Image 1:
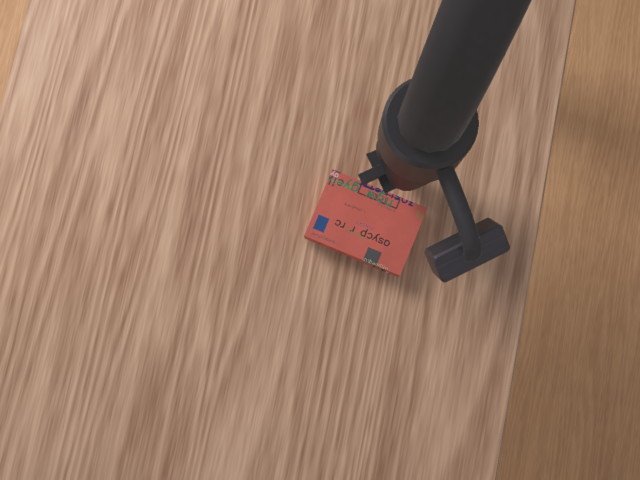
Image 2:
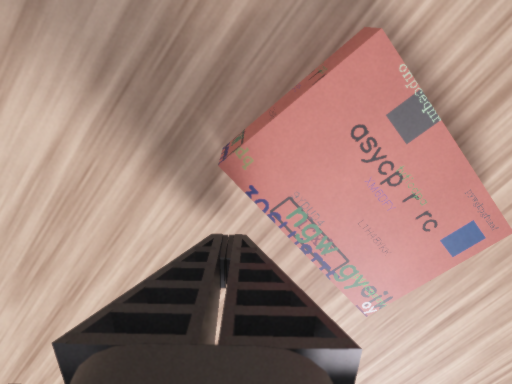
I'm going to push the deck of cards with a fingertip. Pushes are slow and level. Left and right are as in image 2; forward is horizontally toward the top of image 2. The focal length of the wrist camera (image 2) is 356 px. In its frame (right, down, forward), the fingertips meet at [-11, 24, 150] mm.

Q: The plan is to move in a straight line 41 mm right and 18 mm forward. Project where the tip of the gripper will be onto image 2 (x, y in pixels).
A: [331, 211]

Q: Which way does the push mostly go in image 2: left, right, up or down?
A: right

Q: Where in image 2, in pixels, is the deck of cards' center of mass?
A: [365, 189]

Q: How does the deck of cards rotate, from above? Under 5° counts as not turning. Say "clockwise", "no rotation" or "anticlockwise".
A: no rotation
